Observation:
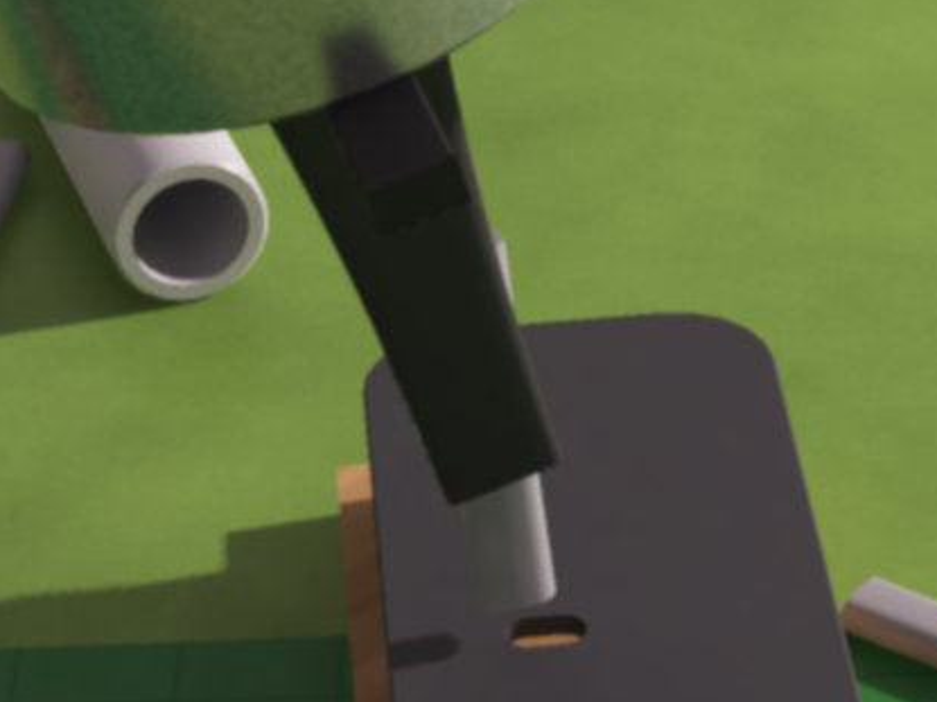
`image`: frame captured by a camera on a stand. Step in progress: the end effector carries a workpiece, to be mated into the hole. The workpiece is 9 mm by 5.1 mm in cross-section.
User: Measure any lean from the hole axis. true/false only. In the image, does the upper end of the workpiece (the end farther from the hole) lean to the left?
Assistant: true
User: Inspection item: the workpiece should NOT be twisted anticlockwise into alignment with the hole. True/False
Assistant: True
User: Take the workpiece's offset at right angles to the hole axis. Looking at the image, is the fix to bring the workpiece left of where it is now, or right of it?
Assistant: The fix is to bring it right.
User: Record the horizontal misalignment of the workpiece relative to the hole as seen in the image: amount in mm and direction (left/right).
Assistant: 3.1 mm left
